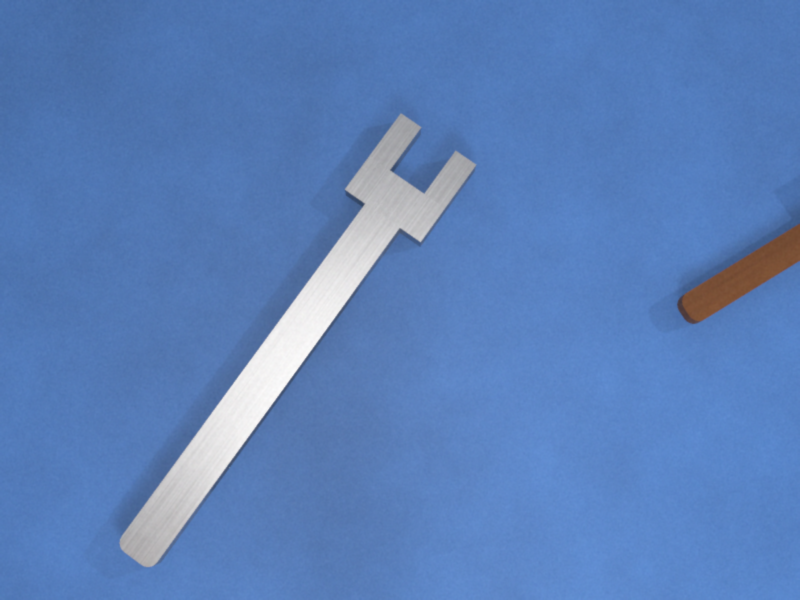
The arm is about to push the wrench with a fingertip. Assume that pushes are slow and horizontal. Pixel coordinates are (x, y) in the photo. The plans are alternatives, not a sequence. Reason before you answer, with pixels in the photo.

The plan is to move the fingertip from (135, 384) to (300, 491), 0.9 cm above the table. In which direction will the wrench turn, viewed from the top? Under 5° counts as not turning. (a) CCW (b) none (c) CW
Center of mass: (305, 324)
Looking along the push, its line passes 7.9 cm right of the center of mass.
Pushing on the right turns it counterclockwise.
Answer: a

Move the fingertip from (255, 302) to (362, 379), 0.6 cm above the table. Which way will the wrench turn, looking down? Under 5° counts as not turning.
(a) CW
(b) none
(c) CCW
Center of mass: (305, 324)
Looking along the push, its line passes 0.6 cm right of the center of mass.
Pushing on the right turns it counterclockwise.
Answer: c

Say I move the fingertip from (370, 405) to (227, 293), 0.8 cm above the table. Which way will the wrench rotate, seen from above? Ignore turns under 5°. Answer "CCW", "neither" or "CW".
Center of mass: (305, 324)
Looking along the push, its line passes 1.3 cm left of the center of mass.
Pushing on the left turns it clockwise.
Answer: CW
